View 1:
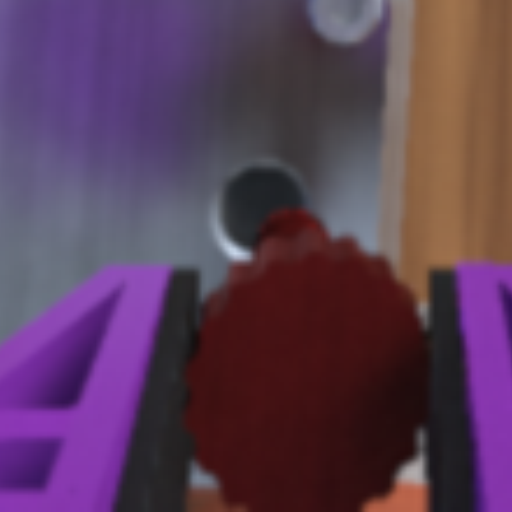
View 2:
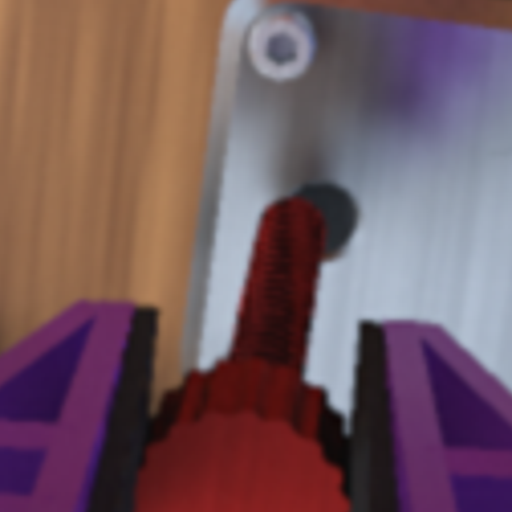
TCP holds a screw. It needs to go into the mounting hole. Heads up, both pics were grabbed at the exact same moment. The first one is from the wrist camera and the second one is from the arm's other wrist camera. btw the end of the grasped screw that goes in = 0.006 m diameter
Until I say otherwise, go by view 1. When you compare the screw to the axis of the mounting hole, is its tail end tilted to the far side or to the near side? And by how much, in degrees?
5.7° to the near side
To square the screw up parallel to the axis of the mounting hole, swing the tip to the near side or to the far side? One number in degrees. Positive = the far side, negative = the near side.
-5.7
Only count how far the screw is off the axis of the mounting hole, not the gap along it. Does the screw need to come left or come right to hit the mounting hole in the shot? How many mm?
Left, 2.2 mm
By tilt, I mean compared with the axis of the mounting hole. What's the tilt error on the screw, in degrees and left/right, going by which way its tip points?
1.9° left
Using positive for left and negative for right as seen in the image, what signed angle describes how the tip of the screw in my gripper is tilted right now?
1.9°
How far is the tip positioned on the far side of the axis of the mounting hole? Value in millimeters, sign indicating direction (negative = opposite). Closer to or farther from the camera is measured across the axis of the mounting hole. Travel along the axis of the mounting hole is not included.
1.5
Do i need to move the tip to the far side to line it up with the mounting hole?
No
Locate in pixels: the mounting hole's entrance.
(261, 211)
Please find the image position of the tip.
(291, 250)
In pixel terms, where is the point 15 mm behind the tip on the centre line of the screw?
(301, 316)
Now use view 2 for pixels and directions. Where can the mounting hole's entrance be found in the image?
(320, 221)
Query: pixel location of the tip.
(292, 226)
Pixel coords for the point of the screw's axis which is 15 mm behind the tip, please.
(267, 359)
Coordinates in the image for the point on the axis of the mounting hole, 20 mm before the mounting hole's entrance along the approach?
(303, 376)
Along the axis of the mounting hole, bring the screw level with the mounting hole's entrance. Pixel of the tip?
(295, 202)
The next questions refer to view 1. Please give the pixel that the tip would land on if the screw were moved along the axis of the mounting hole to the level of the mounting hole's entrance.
(291, 231)
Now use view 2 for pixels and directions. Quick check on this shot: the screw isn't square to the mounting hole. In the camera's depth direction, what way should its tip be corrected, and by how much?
Away from the camera, 5.8°
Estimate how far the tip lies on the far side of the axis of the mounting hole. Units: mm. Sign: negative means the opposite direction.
-1.4
